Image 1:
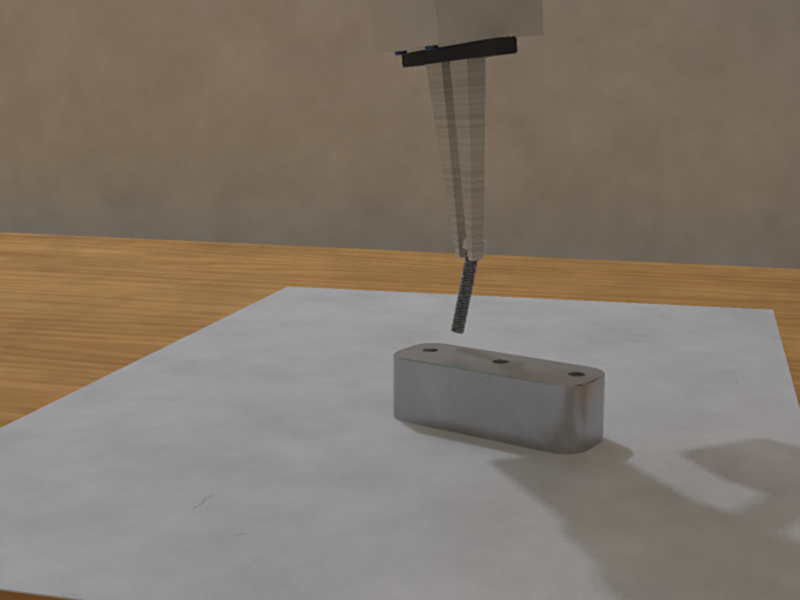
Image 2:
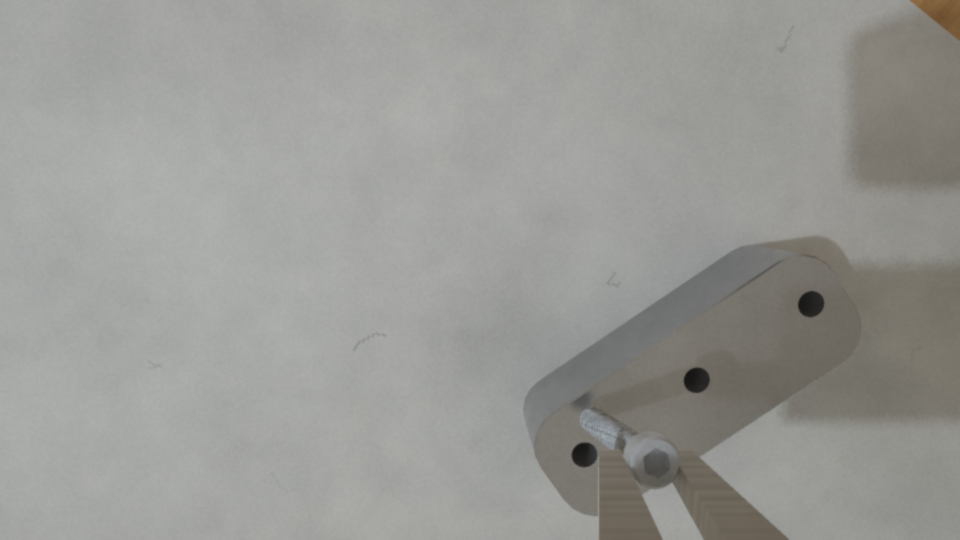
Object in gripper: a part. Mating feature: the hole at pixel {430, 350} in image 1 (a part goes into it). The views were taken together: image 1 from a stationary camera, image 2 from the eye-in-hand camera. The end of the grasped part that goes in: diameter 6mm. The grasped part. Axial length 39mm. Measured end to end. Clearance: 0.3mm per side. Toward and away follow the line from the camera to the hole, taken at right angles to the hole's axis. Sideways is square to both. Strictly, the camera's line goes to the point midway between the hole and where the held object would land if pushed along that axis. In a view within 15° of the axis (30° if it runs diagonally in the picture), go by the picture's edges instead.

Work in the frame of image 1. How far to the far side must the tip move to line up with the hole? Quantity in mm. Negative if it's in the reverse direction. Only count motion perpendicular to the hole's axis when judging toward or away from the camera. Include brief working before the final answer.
Image 1: tip at [457, 331], hole at [430, 350]
Image 2: tip at [591, 419], hole at [584, 454]
Let g be the gap along the axis, d the offset away from image 1's camera, and s the offset to the right in image 1
s ≈ 11.0 mm
In image 1 it looks 7.6 mm out along the axis: 0.97 g + 0.24 d = 7.6
In image 2 it looks -6.6 mm out along the axis: 0.44 g - 0.66 d - 0.61 s = -6.6
Solving: g = 6.8 mm, d = 4.3 mm
Final answer: -4.3
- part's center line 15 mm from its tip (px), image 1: [464, 297]
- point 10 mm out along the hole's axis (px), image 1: [430, 326]
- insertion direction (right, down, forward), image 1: [0.00, 0.98, 0.20]
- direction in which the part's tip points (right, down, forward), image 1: [-0.18, 0.96, 0.21]
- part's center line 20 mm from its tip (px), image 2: [619, 438]
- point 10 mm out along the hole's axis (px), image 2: [593, 472]
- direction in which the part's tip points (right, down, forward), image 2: [-0.11, 0.04, 0.99]
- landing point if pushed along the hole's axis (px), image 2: [585, 409]
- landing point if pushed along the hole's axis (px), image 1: [456, 347]
